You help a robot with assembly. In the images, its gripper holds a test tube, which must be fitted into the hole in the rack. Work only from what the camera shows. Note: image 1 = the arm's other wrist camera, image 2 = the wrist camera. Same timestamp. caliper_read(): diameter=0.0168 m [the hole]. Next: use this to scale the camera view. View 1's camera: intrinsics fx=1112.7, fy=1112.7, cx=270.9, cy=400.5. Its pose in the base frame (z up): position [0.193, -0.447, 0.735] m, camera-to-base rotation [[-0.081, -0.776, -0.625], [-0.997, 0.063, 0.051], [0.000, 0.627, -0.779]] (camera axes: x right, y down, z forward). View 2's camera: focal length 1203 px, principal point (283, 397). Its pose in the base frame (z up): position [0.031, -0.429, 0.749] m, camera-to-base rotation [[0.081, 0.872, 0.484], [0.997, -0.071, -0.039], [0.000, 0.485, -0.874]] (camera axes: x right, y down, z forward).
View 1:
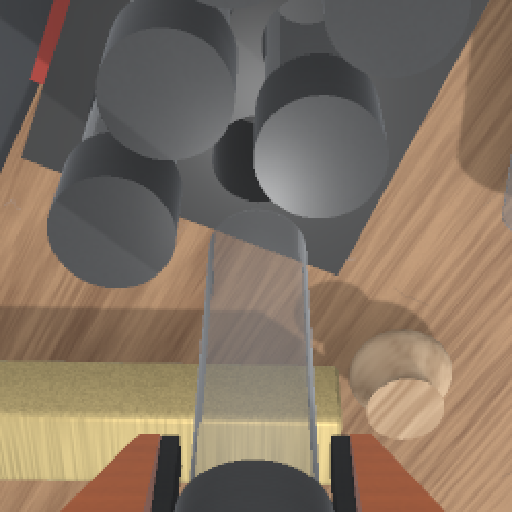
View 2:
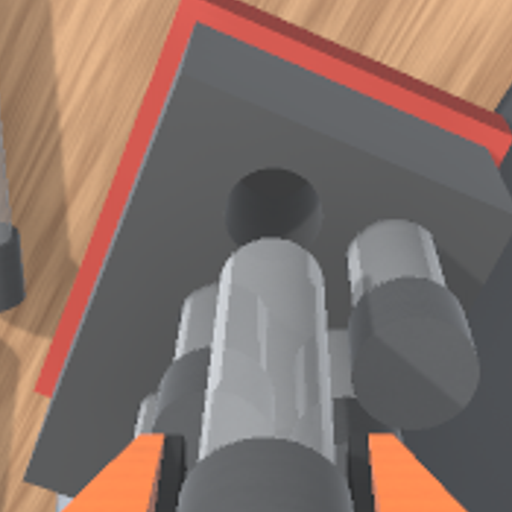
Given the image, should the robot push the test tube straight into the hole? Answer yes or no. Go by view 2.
Yes. It's lined up and straight, so guide it straight in.
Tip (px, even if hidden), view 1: (257, 249)
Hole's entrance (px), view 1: (259, 159)
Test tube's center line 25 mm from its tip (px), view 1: (256, 342)
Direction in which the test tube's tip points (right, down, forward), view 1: [0.00, -0.63, 0.78]
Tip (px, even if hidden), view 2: (271, 284)
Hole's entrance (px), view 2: (273, 215)
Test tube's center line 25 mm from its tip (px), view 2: (269, 361)
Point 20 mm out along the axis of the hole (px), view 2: (272, 260)
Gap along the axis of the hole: 29.9 mm
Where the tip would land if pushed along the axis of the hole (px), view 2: (273, 213)
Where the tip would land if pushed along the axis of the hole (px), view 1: (259, 161)

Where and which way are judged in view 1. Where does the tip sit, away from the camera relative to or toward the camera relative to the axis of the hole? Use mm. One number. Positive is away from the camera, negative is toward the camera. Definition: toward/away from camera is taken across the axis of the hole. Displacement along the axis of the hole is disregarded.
+0.3
